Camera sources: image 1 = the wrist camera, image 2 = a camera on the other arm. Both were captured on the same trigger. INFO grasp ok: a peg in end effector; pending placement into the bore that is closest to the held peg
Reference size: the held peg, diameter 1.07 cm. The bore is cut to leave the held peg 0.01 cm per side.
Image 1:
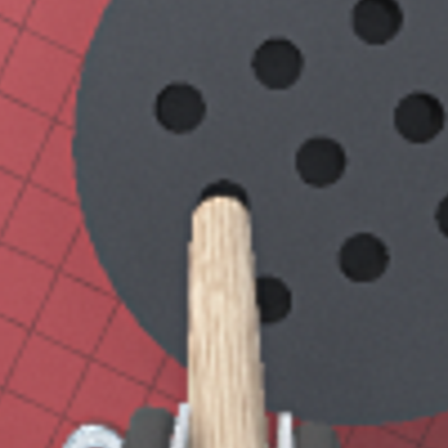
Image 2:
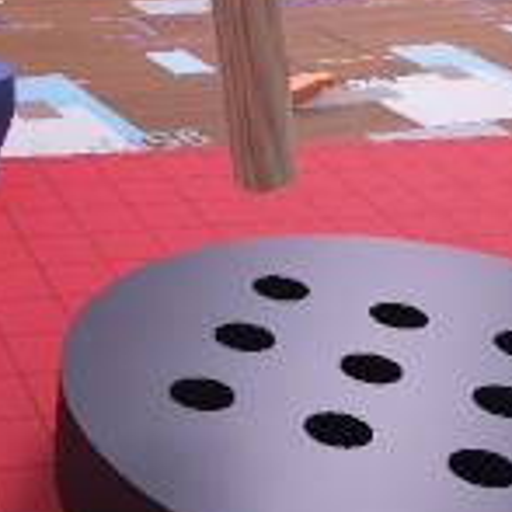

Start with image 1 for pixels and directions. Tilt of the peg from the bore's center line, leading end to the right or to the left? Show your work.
Leading end at (220, 223)
50 mm back along its center line: (225, 380)
If it were straight, that would be at (211, 262)
The difference has a component of 13.2 px to the right
At about 7.07 px/mm, that's 13.2 / 7.07 = 1.9 mm
Its rear end leans asin(1.9 / 50) = 2° that way, so its leading end points to the left
Answer: left
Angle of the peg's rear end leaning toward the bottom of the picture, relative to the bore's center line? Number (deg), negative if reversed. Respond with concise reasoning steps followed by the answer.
Leading end at (220, 223)
50 mm back along its center line: (225, 380)
If it were straight, that would be at (211, 262)
The difference has a component of 122.8 px toward the bottom of the picture
At about 6.95 px/mm, that's 122.8 / 6.95 = 17.7 mm
Its rear end leans asin(17.7 / 50) = 21° that way, so its leading end points toward the top of the picture
Answer: 21
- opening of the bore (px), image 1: (223, 205)
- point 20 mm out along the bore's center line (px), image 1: (221, 214)
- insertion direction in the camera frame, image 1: [0.02, -0.11, 0.99]
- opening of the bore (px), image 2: (244, 337)
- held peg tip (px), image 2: (265, 172)
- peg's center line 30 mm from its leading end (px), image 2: (248, 11)
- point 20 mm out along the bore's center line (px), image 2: (258, 232)
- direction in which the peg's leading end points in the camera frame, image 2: [0.18, 0.69, 0.70]
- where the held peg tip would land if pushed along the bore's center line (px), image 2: (242, 338)
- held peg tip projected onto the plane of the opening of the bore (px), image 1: (224, 207)
